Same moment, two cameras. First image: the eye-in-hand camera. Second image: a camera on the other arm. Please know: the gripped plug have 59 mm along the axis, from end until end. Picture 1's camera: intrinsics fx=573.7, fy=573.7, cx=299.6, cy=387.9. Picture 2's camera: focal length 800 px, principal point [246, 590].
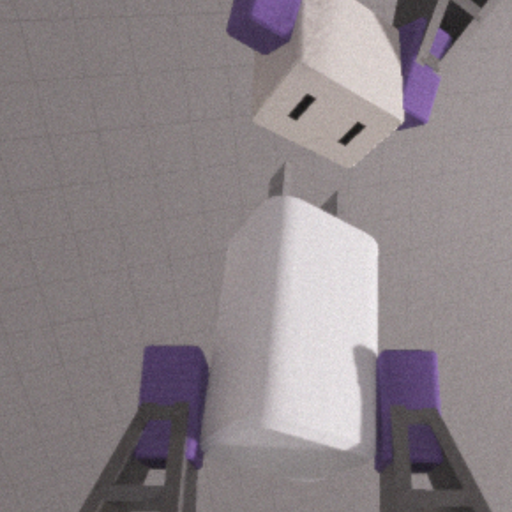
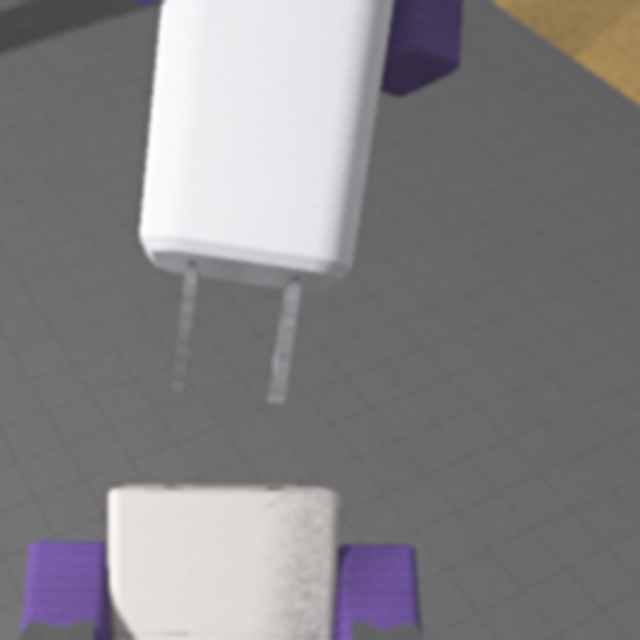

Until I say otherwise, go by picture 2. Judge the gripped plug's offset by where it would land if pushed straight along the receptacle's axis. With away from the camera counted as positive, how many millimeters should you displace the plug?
-6.6 mm

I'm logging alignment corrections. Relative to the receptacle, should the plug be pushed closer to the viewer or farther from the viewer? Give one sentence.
It should be pushed closer to the viewer.

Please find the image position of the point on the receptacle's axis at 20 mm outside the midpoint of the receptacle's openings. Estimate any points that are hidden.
[226, 321]

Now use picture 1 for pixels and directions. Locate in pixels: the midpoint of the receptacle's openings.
[327, 121]

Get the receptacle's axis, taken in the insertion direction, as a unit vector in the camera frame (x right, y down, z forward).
[0.01, -0.95, 0.30]

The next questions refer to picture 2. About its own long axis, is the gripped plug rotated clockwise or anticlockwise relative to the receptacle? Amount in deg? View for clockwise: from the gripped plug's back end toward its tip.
2° anticlockwise

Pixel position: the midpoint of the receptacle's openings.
[224, 488]

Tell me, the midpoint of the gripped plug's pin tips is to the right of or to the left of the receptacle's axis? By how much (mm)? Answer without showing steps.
0.3 mm right

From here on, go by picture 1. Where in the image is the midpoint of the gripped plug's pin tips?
[307, 185]

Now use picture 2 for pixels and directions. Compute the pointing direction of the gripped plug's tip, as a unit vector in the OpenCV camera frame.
[-0.13, 0.96, 0.24]

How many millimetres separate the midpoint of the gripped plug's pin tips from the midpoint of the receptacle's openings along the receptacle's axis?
11.5 mm

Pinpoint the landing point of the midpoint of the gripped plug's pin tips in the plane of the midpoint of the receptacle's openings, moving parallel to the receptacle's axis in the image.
[226, 486]

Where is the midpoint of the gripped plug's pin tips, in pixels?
[227, 397]

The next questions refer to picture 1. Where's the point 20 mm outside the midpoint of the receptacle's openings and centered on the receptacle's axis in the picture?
[327, 204]

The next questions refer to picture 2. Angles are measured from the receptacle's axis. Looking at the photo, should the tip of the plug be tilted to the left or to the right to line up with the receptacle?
To the right.

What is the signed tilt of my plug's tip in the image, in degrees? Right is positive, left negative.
-7°

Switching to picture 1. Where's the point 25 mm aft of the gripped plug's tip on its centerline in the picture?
[299, 284]

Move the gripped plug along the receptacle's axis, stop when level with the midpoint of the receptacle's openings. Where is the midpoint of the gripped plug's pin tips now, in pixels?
[307, 139]

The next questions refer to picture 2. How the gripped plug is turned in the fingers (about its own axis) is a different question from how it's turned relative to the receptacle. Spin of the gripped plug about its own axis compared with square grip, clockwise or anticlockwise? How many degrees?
32° clockwise

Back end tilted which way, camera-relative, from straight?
Toward the camera.

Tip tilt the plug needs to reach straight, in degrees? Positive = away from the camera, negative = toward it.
-5°
